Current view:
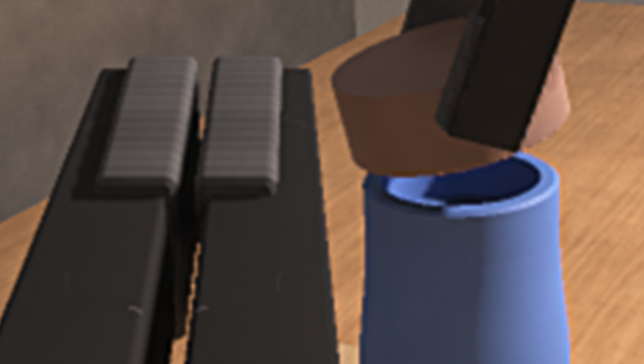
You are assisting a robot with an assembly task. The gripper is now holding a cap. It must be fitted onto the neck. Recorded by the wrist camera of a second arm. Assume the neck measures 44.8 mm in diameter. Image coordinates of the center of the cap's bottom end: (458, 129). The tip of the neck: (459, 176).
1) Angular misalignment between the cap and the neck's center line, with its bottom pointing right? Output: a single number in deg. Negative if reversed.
12
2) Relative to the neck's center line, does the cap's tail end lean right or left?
left
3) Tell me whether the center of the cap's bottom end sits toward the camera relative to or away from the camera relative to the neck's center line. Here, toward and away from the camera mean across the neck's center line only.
toward
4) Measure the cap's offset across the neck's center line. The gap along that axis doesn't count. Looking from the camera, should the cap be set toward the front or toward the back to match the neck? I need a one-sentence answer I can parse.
It should be set toward the back.
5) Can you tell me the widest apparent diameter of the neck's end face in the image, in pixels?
188 px
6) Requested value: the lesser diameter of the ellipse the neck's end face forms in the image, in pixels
66 px
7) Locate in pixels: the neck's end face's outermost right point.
(555, 174)
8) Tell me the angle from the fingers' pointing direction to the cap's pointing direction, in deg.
32 degrees
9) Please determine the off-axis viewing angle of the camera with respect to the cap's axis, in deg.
70 degrees
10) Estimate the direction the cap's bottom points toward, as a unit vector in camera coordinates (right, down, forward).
[0.26, 0.91, 0.33]
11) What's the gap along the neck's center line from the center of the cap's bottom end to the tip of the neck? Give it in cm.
1.36 cm
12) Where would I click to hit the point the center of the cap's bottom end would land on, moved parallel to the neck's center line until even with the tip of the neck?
(460, 187)
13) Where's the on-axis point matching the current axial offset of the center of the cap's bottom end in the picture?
(458, 119)
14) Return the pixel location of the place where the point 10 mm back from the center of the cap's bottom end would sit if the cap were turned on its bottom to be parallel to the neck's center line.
(457, 86)
